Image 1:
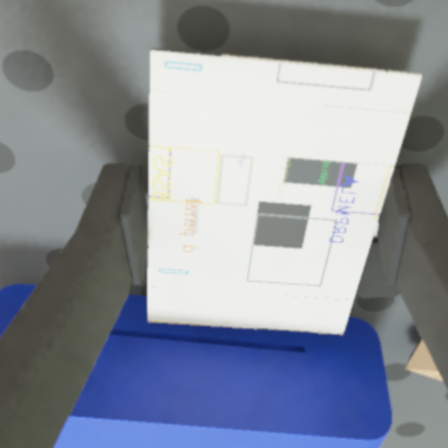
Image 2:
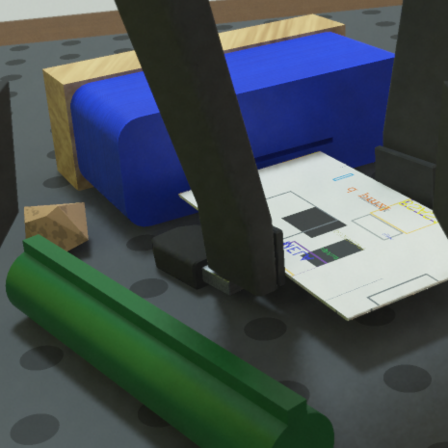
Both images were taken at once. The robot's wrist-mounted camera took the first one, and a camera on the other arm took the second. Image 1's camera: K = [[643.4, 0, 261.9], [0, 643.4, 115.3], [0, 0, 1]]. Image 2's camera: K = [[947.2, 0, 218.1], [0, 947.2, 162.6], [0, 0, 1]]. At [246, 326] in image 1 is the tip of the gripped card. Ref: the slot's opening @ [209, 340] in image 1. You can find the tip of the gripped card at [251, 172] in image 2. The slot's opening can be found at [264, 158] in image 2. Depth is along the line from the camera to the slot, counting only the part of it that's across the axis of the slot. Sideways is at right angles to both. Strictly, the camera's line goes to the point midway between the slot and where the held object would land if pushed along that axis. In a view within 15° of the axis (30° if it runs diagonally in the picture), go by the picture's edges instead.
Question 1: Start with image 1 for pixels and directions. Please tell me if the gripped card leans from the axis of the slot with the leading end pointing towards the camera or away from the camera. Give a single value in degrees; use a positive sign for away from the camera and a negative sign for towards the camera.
-1

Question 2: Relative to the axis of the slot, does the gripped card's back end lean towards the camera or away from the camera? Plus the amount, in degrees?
away, 1°

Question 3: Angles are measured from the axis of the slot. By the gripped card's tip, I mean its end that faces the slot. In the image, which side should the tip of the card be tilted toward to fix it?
Left

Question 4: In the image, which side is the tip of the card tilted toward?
Right

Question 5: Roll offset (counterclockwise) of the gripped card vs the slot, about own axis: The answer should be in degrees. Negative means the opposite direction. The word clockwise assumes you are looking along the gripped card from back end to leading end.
0

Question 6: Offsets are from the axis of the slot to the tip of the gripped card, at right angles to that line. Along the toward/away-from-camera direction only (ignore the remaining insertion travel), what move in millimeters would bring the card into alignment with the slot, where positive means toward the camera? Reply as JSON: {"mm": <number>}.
{"mm": 2}
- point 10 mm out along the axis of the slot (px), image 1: [213, 320]
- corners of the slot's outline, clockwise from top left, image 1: [112, 328], [303, 346], [303, 352], [111, 334]
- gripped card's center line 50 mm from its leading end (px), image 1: [267, 194]
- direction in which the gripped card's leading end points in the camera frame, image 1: [-0.11, 0.80, 0.59]
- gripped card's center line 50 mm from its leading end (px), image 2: [346, 231]
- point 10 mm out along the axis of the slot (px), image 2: [279, 167]
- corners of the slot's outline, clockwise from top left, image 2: [191, 174], [331, 137], [332, 142], [192, 180]
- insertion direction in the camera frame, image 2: [-0.46, -0.31, 0.83]
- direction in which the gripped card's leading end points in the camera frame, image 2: [-0.50, -0.32, 0.80]
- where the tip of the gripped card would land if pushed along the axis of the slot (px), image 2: [239, 165]
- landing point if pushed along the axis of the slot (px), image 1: [241, 343]
